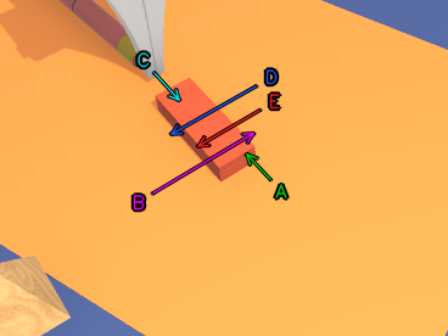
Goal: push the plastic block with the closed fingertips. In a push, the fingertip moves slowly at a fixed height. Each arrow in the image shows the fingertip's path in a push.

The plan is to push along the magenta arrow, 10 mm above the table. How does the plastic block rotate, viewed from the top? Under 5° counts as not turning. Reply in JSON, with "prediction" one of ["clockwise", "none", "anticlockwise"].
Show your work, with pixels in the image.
The push goes from [152, 193] to [253, 133].
In the image, it goes mostly right.
The center of mass is at [204, 127].
The push's line passes below the center of mass.
Pushing right, below the center of mass, turns it counterclockwise.
Answer: {"prediction": "anticlockwise"}
